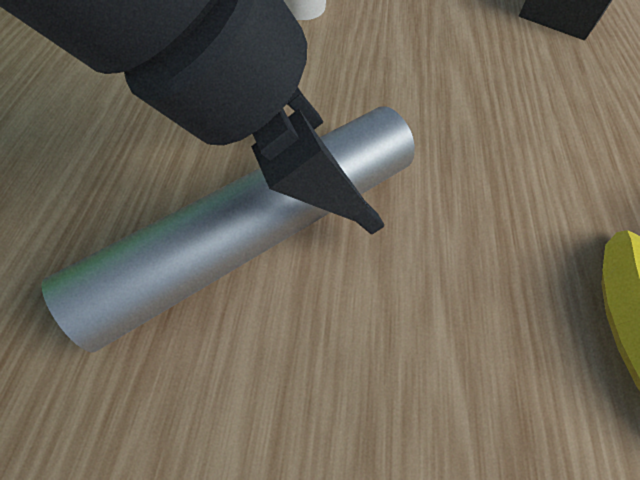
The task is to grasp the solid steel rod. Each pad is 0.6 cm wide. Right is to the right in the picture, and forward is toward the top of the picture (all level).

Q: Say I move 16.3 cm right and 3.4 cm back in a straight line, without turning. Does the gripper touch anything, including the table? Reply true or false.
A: true
